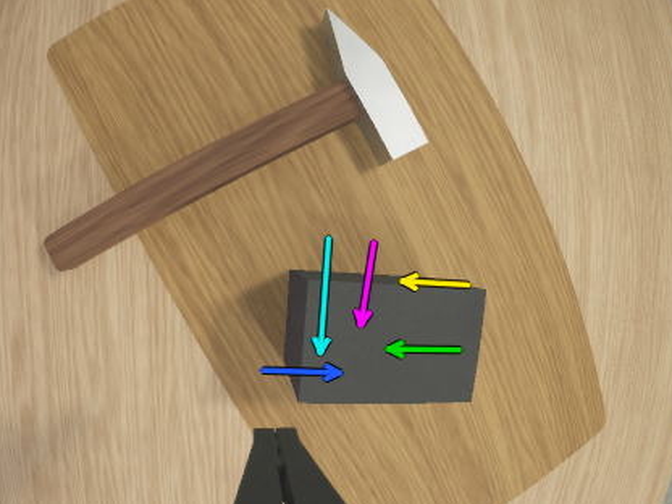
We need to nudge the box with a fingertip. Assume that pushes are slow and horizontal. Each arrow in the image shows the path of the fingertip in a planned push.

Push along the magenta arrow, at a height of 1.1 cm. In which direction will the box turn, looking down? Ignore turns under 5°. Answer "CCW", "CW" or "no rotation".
no rotation
